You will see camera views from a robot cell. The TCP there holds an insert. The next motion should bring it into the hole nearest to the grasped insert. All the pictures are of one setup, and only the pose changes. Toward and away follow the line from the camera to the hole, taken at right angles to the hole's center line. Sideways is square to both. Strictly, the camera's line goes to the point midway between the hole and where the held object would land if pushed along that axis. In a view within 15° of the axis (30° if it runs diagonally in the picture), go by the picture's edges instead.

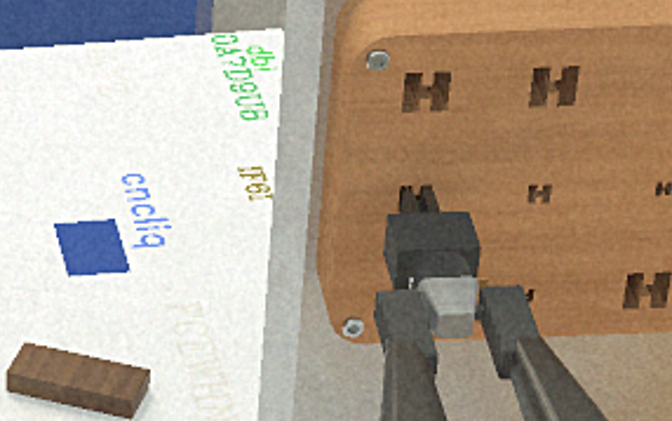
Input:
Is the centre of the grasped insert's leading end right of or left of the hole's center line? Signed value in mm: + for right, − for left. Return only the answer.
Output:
0.0
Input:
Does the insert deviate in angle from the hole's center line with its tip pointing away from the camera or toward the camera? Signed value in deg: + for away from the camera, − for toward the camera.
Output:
0
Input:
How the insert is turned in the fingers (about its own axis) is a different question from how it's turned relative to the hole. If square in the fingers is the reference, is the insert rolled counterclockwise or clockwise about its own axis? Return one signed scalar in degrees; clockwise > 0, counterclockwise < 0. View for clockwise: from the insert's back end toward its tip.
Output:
0
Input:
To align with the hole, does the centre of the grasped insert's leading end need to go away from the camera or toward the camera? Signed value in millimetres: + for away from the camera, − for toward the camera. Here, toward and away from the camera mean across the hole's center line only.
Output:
0.0
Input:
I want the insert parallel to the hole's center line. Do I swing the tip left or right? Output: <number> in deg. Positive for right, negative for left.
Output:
0
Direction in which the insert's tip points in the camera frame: [-0.02, -0.62, 0.78]

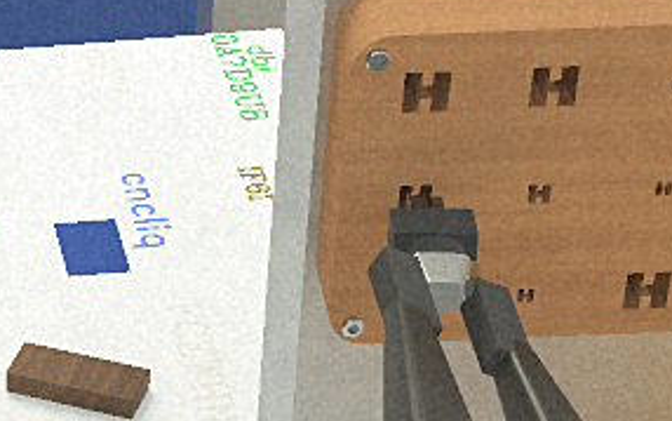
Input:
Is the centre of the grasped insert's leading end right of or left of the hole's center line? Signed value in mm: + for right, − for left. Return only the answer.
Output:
+1.4
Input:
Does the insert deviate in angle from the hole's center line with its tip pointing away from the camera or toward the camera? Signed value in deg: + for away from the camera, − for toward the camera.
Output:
+13
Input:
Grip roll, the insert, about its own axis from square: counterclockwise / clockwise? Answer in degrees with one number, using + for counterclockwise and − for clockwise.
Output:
+25
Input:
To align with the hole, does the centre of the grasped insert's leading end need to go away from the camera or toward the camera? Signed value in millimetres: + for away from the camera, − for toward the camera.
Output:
-1.6
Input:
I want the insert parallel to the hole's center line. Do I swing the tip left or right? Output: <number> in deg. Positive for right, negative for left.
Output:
-3
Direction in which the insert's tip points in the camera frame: [0.10, -0.46, 0.88]

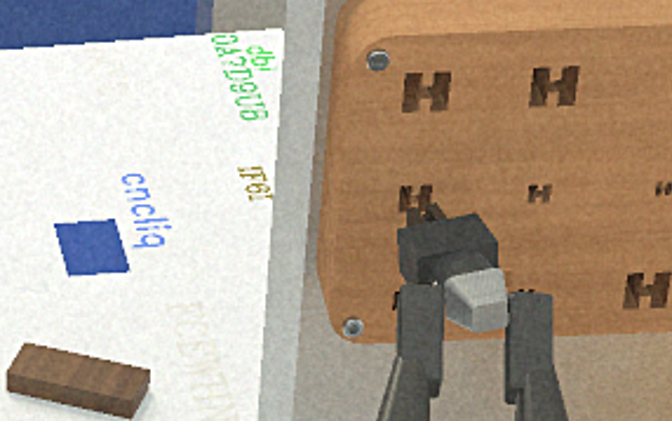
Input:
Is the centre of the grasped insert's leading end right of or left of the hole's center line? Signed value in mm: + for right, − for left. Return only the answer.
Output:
0.0
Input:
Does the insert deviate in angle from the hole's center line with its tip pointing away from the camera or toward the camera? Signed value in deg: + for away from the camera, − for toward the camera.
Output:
+5
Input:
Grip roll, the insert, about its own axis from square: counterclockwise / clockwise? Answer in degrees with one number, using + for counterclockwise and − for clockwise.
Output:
+10
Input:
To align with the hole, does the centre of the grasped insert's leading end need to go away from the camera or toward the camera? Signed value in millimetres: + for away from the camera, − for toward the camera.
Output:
0.0
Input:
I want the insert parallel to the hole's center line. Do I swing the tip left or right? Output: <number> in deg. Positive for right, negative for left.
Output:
+9
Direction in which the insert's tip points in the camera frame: [-0.14, -0.51, 0.85]

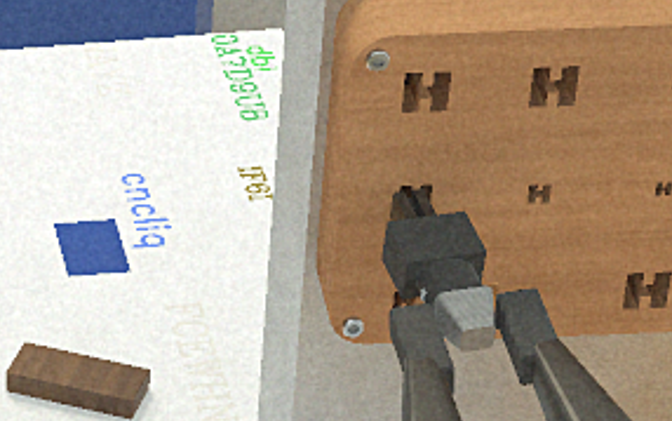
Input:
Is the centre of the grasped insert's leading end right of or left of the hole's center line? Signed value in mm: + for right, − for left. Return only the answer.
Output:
-2.1
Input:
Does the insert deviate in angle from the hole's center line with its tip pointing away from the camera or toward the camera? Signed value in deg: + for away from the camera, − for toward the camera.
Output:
-9
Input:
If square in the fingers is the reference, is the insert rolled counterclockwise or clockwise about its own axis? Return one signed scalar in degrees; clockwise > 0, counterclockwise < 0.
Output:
+6
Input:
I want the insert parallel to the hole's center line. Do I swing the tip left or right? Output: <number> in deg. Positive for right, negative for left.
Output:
+7
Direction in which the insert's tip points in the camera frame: [-0.19, -0.69, 0.70]
